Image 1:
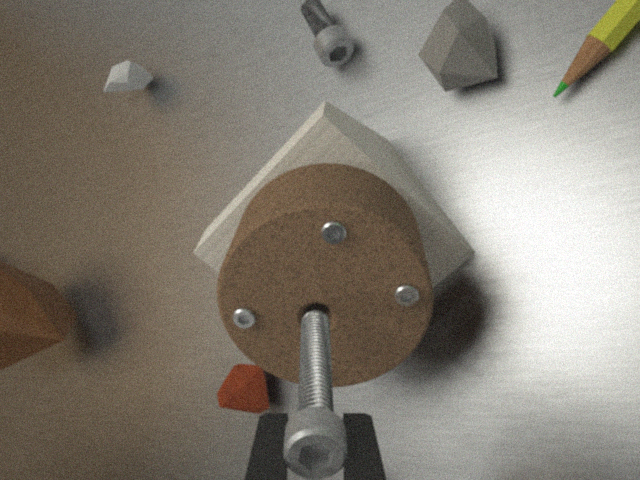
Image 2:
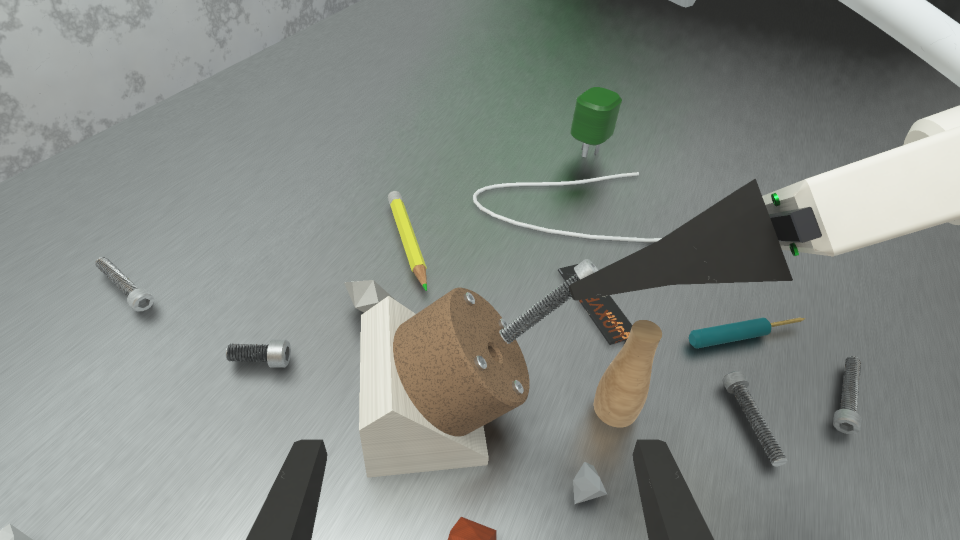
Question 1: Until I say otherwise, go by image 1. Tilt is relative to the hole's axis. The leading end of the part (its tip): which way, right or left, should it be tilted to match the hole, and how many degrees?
Right, 3°
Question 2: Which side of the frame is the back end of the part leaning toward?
Right
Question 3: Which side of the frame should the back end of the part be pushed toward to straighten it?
Left
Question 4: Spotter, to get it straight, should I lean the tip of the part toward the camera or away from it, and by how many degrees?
Toward the camera, 5°
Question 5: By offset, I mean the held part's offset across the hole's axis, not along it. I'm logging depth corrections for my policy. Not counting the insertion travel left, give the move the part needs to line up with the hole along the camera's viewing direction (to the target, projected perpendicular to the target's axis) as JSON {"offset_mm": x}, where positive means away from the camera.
{"offset_mm": 4.1}
